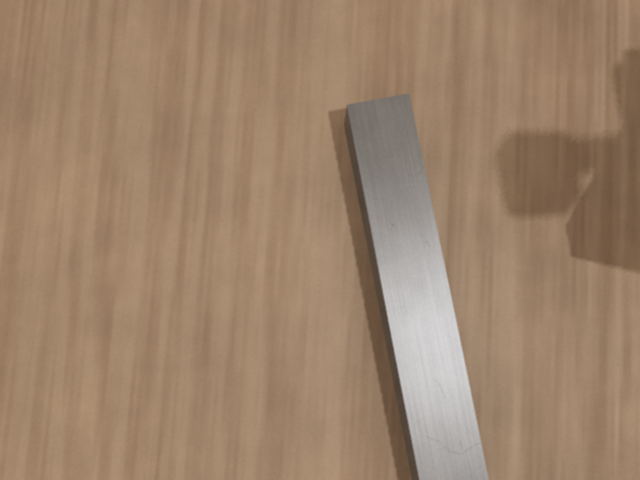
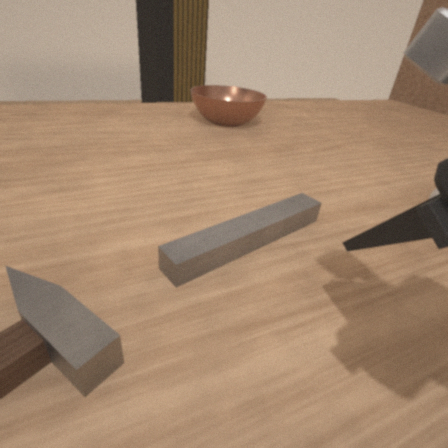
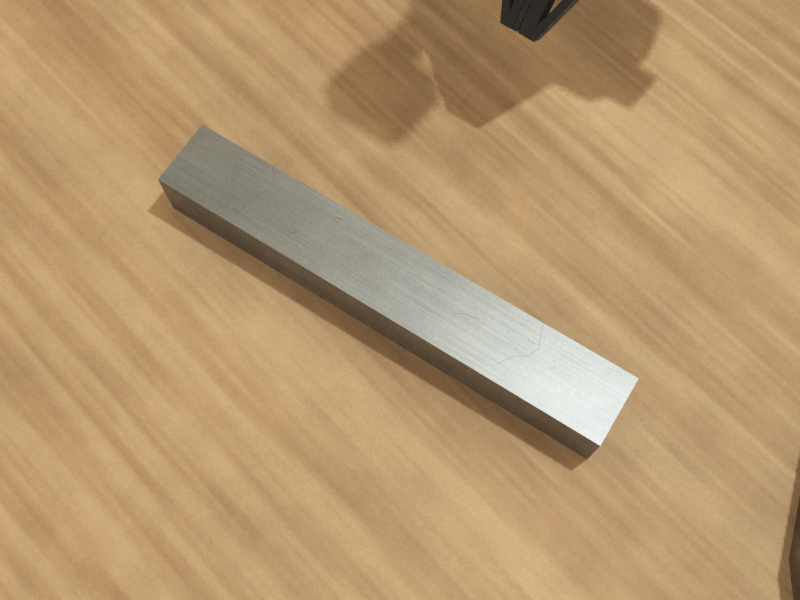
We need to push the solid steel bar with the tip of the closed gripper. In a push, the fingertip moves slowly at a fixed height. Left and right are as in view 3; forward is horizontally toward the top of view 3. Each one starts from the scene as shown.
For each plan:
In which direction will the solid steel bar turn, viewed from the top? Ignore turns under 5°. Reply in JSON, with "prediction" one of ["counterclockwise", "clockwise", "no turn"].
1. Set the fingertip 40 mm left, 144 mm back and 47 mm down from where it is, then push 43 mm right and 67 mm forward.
{"prediction": "counterclockwise"}
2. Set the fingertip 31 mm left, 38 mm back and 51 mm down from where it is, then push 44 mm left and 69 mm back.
{"prediction": "counterclockwise"}
